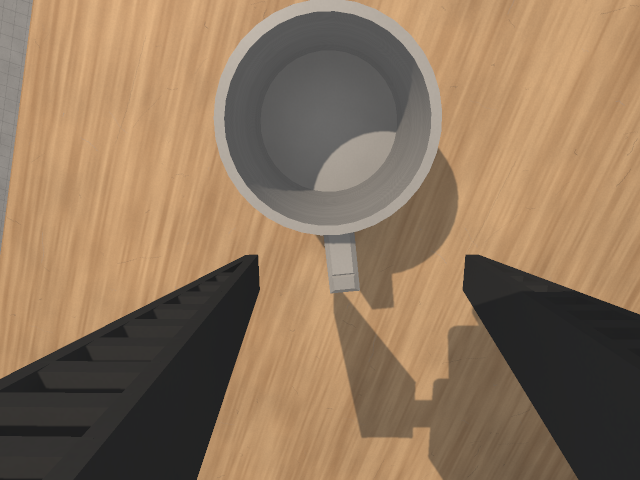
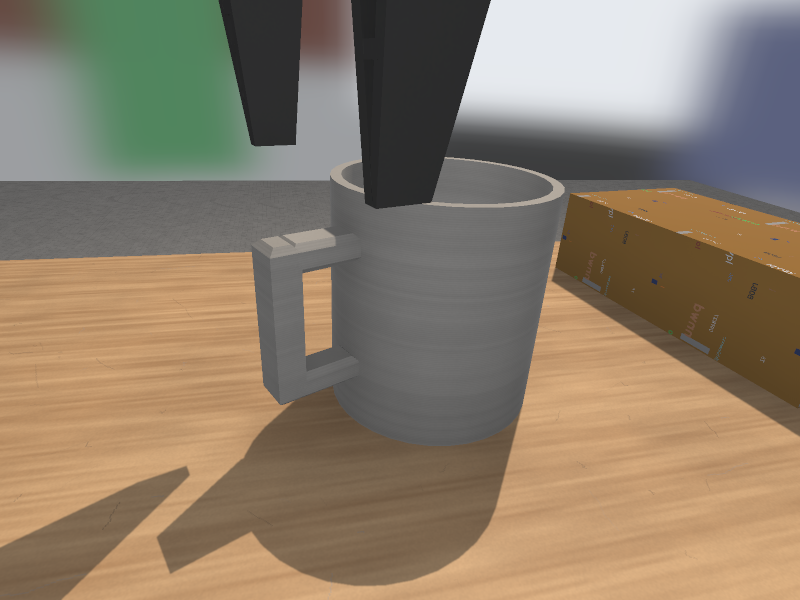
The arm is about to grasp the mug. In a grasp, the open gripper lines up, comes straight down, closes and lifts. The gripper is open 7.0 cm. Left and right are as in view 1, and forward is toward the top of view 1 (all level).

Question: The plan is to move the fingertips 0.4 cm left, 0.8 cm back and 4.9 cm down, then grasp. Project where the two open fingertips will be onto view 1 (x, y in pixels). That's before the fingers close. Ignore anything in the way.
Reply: (268, 252) and (421, 251)

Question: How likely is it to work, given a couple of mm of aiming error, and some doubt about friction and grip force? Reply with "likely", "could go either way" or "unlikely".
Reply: likely

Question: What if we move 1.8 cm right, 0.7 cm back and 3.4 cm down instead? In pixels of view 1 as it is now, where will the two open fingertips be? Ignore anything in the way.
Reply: (314, 260) and (481, 260)

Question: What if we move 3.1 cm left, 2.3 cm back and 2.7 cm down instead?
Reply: (196, 303) and (363, 303)

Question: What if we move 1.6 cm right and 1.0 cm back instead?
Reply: (305, 298) and (508, 299)

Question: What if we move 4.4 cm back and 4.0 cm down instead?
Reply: (276, 332) and (429, 333)

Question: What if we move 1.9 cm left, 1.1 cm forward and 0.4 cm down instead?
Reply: (206, 238) and (408, 238)

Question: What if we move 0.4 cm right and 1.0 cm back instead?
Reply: (271, 298) and (473, 298)
